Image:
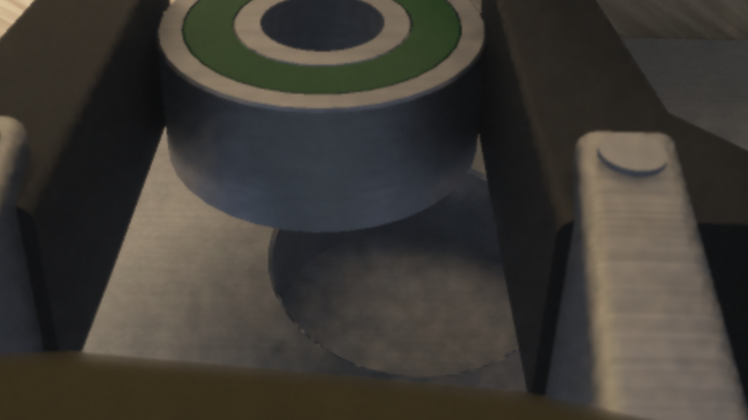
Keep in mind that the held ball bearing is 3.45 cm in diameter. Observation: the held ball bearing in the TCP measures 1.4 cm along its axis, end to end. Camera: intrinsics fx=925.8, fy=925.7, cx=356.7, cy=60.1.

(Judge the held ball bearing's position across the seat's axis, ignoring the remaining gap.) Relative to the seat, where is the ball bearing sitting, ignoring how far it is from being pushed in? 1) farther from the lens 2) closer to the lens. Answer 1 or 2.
1
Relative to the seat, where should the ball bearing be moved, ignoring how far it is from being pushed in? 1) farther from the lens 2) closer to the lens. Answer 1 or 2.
2
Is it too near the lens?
No
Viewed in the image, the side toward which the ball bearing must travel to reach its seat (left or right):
Right
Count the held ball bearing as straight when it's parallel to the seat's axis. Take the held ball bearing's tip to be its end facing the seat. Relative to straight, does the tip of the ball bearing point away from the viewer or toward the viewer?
toward
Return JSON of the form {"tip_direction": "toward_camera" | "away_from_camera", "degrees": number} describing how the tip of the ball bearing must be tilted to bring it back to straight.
{"tip_direction": "away_from_camera", "degrees": 6}
